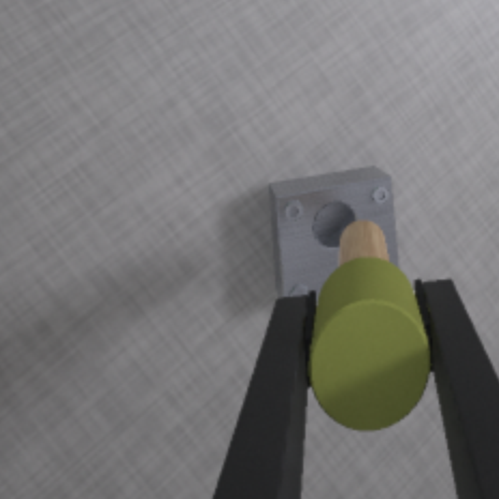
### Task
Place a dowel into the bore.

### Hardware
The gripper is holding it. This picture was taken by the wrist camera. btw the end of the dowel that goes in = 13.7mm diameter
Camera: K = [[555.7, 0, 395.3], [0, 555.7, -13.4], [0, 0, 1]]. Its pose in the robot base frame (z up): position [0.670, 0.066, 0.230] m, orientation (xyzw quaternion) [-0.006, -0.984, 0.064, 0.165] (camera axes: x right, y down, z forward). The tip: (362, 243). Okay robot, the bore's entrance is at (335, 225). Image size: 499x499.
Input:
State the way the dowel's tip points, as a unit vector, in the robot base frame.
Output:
[-0.25, 0.01, -0.97]
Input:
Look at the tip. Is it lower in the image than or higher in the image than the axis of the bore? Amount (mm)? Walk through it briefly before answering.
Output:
Tip at (362, 243), bore at (335, 225)
Gap along the axis ≈ 36.2 mm
Pushed straight in, it lands at (335, 213)
Its miss has a component of 12.3 px toward the top of the picture
Scale that way ≈ 2.89 px/mm
Offset = 12.3 / 2.89 = 4.3 mm
=> 4.3 mm higher
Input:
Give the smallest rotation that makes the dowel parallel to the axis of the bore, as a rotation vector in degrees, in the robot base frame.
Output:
[0, -14, 0]
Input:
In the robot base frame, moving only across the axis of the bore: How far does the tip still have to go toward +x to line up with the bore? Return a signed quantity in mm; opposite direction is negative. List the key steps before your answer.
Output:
Move to the right ≈ 0.0 mm, along [-1.00, 0.04, 0.00]
Move toward the bottom of the picture ≈ 4.3 mm, along [0.04, 1.00, 0.00]
x: 0.0 × -1.0 + 4.3 × 0.04 = 0.2 mm
=> 0.2
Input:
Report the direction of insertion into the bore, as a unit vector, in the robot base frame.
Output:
[0.00, 0.00, -1.00]
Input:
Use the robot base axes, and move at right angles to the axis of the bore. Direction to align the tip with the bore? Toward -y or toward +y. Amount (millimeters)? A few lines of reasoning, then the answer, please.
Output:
Move to the right ≈ 0.0 mm, along [-1.00, 0.04, 0.00]
Move toward the bottom of the picture ≈ 4.3 mm, along [0.04, 1.00, 0.00]
y: 0.0 × 0.04 + 4.3 × 1.0 = 4.3 mm
=> 4.3 mm +y
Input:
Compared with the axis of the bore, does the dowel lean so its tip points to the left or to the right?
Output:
right
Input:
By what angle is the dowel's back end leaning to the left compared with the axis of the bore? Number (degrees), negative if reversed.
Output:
14
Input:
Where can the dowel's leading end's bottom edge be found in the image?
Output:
(362, 267)
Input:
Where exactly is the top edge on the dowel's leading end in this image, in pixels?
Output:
(362, 220)
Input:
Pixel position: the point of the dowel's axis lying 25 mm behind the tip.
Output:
(364, 275)
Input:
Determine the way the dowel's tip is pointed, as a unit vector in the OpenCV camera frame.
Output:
[-0.08, 0.13, 0.99]
